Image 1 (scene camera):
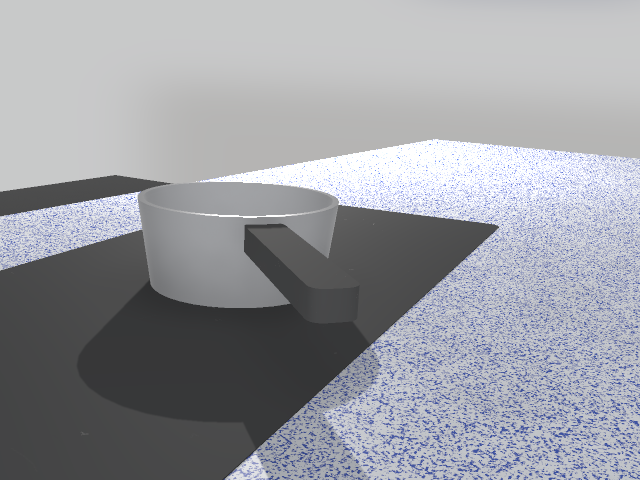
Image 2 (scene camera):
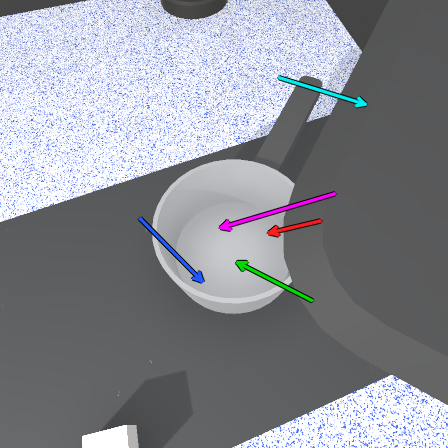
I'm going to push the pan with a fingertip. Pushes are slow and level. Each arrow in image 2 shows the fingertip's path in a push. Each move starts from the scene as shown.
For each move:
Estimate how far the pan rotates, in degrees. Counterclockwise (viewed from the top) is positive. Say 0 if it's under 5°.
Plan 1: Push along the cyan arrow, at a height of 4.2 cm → -23
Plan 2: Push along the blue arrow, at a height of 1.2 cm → 37
